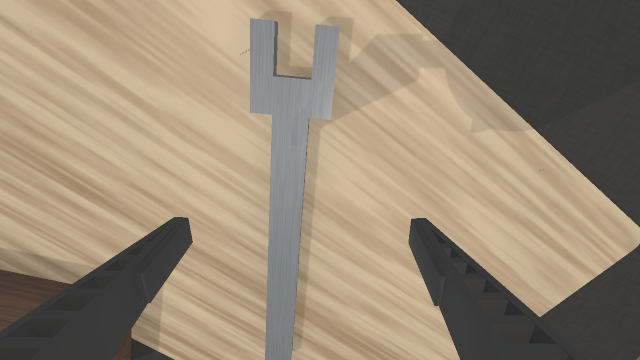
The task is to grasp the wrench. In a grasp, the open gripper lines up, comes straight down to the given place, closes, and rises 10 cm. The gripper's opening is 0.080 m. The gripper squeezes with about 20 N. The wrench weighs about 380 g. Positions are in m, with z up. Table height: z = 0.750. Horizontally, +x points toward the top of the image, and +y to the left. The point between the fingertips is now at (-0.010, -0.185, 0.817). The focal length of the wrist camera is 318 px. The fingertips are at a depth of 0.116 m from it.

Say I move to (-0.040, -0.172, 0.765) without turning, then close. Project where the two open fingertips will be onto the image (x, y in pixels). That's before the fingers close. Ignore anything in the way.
(213, 226) and (357, 227)

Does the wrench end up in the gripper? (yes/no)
no

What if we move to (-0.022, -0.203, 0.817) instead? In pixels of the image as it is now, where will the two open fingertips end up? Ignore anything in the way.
(242, 257) and (453, 258)

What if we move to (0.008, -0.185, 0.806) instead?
(195, 172) and (407, 173)

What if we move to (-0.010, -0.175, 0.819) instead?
(160, 232) and (381, 233)

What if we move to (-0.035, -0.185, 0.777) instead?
(229, 230) and (385, 231)

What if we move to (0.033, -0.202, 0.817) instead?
(223, 109) and (479, 109)

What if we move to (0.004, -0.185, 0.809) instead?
(193, 184) and (408, 184)
